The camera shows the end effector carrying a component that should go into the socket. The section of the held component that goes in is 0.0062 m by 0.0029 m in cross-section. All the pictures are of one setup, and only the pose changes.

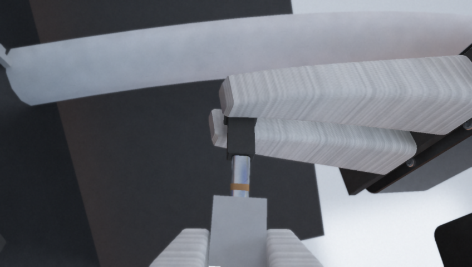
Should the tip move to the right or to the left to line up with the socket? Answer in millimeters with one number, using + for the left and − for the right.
0

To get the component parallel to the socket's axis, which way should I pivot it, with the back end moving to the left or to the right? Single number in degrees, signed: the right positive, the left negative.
3

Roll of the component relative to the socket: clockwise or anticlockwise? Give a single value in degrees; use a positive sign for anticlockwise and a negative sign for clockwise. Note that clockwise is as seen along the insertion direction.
2

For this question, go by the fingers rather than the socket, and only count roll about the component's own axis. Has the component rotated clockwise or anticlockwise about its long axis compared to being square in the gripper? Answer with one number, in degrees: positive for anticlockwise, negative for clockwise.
-3

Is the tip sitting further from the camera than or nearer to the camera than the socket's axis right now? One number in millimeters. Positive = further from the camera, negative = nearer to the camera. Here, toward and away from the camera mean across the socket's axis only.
-1

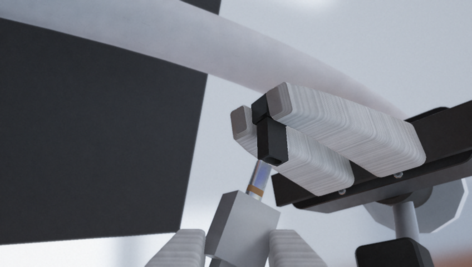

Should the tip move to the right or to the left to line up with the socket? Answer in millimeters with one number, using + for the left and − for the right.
-3

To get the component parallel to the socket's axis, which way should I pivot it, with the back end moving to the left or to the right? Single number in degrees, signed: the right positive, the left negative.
19

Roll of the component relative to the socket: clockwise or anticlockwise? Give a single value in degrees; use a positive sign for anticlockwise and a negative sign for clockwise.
7

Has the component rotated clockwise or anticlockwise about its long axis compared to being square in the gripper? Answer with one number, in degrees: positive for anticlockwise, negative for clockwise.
-29

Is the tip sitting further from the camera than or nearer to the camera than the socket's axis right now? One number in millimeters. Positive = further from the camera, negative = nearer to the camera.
-3

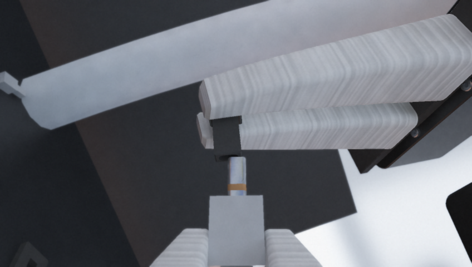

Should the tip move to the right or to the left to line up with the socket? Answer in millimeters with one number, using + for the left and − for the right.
3

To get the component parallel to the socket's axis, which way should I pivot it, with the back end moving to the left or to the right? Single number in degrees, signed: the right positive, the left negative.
5

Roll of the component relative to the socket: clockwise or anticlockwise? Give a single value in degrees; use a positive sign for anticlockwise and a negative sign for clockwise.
-1

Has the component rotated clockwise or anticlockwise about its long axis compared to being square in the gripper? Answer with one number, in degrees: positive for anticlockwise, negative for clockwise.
2

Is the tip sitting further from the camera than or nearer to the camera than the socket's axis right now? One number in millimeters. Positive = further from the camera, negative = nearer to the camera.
0

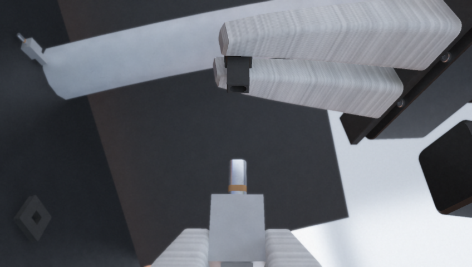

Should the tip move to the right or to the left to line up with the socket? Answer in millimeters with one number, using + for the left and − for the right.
0

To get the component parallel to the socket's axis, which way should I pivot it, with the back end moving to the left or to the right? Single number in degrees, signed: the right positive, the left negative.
0

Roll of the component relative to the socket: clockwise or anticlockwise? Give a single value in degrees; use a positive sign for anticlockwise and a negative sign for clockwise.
0

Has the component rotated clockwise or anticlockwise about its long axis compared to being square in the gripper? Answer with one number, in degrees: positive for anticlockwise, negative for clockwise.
0

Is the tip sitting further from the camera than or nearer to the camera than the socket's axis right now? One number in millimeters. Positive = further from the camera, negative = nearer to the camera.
0

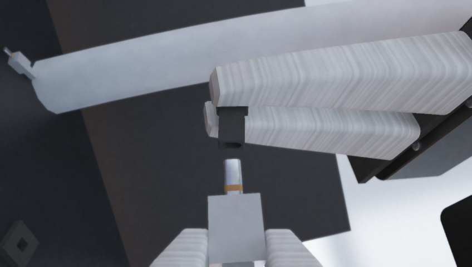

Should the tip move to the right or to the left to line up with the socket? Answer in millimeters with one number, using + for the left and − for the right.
0

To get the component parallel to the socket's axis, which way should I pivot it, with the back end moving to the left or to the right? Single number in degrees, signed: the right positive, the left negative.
-4

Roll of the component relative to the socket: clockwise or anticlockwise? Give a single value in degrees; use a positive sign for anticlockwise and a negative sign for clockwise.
0

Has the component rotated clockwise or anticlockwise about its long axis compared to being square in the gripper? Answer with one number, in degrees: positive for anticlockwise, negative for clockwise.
0

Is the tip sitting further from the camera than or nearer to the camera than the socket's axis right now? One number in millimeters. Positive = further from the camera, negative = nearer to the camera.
3

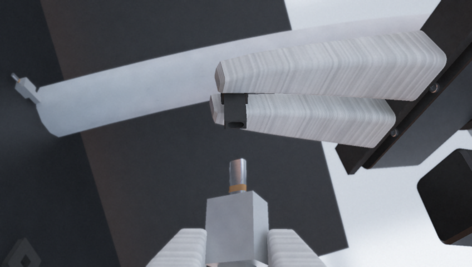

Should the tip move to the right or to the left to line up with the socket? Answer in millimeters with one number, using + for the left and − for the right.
0

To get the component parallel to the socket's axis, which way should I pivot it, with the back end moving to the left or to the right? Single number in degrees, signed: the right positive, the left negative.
2

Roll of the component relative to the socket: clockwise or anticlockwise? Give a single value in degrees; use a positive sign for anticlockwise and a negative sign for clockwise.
27

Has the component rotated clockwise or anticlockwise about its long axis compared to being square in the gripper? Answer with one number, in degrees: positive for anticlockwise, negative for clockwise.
27

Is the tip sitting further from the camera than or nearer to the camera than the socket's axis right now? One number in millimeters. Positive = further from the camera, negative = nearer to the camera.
-8

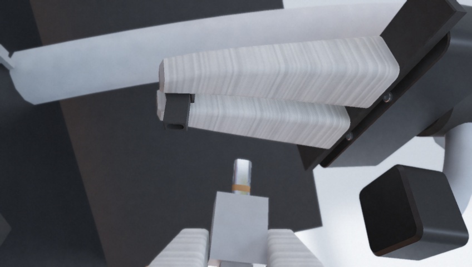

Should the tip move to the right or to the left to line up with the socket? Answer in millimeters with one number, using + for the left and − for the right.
27

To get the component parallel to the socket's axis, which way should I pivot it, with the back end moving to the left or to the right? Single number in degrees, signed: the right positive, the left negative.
4

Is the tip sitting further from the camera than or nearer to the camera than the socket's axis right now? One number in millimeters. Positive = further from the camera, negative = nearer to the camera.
-11

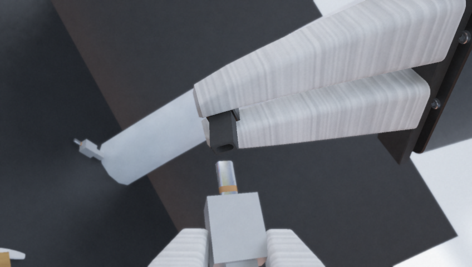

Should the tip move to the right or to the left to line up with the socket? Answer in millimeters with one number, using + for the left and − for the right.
-1

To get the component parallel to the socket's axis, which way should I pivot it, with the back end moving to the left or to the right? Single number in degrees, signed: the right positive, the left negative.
-4

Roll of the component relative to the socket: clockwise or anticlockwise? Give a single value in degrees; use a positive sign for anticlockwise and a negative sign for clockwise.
-28

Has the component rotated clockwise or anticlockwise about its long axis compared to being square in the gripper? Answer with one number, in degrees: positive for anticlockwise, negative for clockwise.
-10

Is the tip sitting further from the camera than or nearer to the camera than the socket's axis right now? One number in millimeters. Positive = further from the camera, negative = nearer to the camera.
-2
